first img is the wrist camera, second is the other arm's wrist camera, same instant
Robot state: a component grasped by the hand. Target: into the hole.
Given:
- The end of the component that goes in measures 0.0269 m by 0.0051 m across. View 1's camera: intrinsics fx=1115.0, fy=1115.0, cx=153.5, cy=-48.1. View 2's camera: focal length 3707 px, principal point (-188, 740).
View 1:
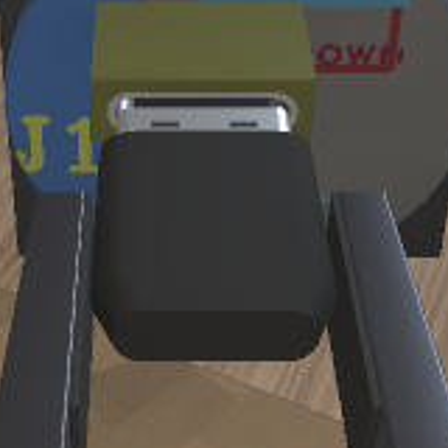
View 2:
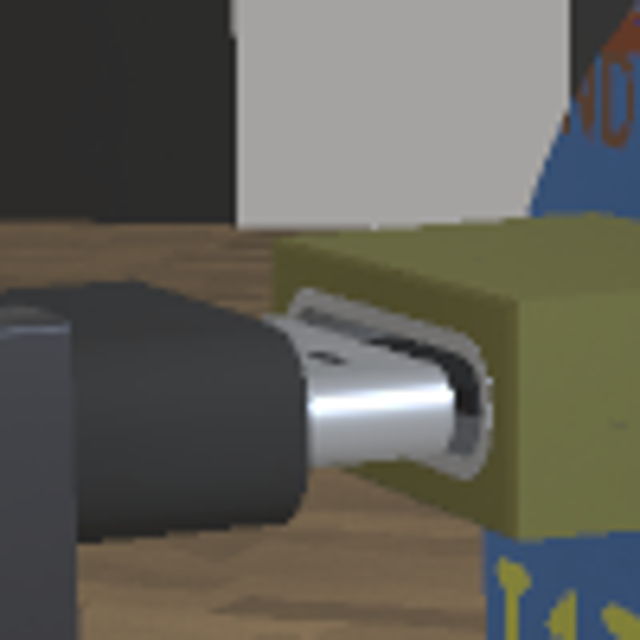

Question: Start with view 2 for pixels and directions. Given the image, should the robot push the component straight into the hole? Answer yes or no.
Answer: Yes. It's lined up and straight, so slide it straight in.
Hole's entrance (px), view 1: (202, 113)
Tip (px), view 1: (202, 119)
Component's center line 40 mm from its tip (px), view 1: (214, 322)
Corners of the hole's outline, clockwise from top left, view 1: (115, 97), (290, 98), (288, 127), (115, 127)
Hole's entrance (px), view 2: (382, 379)
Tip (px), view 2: (358, 382)
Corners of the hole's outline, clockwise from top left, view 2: (293, 302), (481, 360), (481, 465), (294, 396)
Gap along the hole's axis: 1 mm
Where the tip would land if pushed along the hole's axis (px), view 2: (382, 380)
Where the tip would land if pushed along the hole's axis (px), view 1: (202, 113)
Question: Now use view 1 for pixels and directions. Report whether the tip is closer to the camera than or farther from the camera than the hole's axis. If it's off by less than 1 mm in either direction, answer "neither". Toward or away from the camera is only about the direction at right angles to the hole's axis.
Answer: neither
